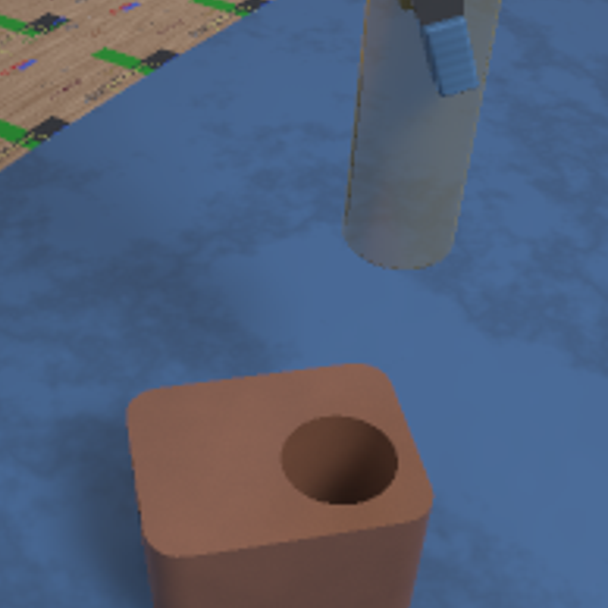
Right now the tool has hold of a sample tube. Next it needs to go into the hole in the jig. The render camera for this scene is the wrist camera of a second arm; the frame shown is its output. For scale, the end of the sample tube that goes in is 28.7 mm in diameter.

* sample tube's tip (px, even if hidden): [397, 234]
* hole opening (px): [339, 458]
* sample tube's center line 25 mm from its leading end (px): [409, 158]
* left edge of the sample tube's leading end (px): [348, 228]
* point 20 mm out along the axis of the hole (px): [344, 404]
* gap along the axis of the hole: 41 mm
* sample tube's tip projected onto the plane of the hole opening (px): [382, 350]
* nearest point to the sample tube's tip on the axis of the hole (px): [351, 340]

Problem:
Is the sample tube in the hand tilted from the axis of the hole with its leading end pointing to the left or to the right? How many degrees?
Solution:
1 degree left

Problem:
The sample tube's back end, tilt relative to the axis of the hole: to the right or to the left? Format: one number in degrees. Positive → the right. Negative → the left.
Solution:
+1

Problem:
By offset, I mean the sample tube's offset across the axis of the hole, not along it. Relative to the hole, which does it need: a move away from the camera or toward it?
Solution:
toward

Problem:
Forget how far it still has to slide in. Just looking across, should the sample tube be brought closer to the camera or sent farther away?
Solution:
closer

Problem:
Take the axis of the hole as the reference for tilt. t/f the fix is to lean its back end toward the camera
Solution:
false
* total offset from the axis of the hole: 43 mm
